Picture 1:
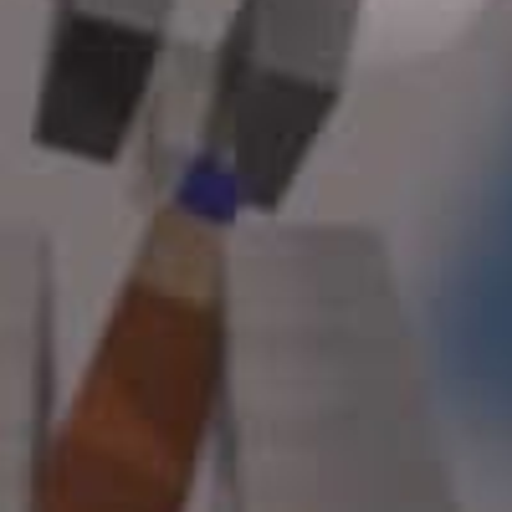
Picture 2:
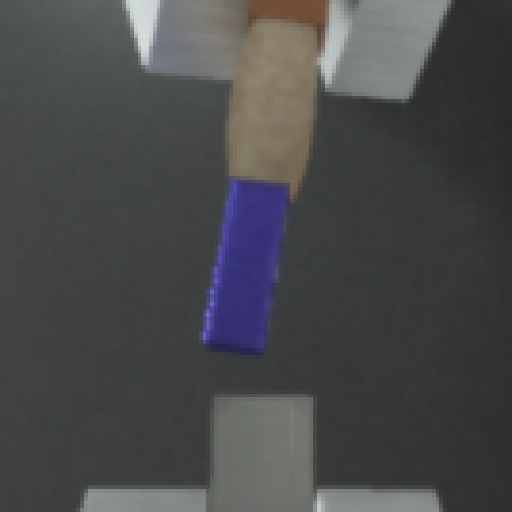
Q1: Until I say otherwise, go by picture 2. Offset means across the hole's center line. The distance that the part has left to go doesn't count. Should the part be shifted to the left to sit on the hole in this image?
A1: No
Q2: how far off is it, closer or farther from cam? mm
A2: closer, 1 mm
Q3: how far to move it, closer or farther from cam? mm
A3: farther, 1 mm
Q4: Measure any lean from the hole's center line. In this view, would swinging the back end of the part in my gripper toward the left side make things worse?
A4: No
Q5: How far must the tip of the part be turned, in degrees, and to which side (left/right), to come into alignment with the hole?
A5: 8 degrees, right
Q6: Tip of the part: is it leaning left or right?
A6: Left.
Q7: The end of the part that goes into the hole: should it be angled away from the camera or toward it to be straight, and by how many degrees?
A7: Toward the camera, 5°
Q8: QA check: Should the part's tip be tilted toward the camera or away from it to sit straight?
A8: The tip should be tilted 5° toward the camera.
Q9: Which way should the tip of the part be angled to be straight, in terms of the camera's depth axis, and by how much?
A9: Toward the camera, 5°
